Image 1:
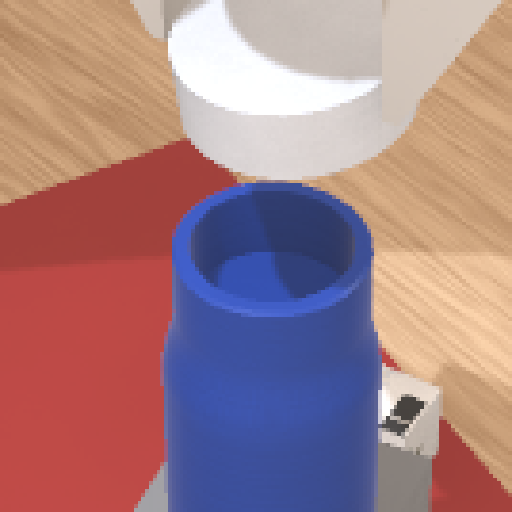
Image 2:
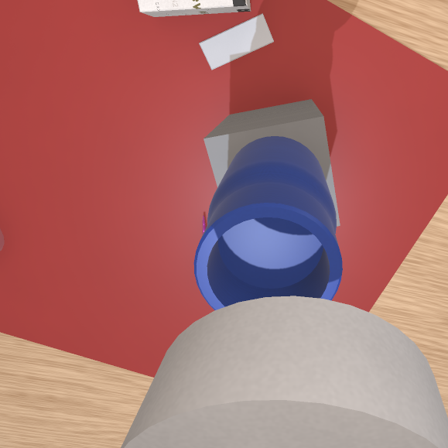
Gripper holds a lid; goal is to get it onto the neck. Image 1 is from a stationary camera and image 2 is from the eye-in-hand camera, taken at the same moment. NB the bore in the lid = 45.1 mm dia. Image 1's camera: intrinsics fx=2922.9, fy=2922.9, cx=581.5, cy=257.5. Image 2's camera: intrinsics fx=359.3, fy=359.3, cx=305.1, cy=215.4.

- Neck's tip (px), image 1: (272, 245)
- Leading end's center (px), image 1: (300, 99)
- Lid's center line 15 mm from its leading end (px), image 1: (292, 43)
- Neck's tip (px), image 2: (269, 273)
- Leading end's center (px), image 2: (296, 401)
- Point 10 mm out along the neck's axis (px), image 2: (267, 293)
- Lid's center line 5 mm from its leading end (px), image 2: (294, 428)
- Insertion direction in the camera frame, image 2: [-0.05, -0.39, 0.92]
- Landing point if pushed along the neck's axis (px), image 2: (292, 272)
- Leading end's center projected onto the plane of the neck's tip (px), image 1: (299, 256)

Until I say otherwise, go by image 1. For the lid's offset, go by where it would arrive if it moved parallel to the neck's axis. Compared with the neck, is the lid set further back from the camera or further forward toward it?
Further forward

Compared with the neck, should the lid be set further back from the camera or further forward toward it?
Further back

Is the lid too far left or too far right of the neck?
right

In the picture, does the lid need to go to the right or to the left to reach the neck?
It needs to go to the left.

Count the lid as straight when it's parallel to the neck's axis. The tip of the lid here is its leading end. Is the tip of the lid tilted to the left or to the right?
The tip is tilted to the right.

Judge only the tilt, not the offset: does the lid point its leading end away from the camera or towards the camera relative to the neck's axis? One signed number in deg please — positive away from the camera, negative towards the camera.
1

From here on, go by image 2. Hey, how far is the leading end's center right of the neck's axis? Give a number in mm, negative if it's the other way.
7

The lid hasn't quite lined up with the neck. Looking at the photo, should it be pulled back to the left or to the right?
It should be pulled back to the left.
